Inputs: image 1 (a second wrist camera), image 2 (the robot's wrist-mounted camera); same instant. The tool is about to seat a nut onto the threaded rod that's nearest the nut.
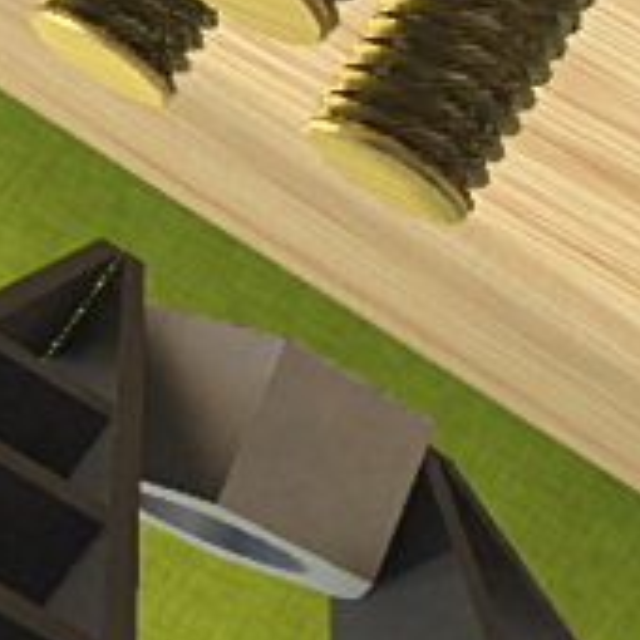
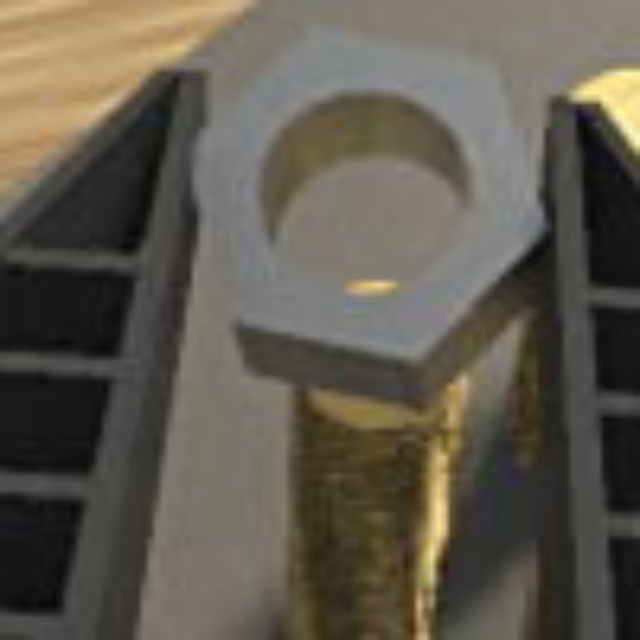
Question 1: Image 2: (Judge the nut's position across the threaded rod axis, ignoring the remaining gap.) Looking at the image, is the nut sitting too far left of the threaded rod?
Yes
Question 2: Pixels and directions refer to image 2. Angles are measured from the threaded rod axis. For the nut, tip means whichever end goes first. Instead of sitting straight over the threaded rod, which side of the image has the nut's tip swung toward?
Right
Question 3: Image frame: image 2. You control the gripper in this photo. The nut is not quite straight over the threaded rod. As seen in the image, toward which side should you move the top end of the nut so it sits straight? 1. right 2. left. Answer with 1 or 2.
1
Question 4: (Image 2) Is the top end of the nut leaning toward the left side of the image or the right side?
Left side
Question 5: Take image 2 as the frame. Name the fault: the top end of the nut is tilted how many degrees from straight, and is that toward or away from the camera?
9 degrees toward the camera
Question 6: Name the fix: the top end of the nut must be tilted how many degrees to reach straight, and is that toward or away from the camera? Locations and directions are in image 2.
9 degrees away from the camera
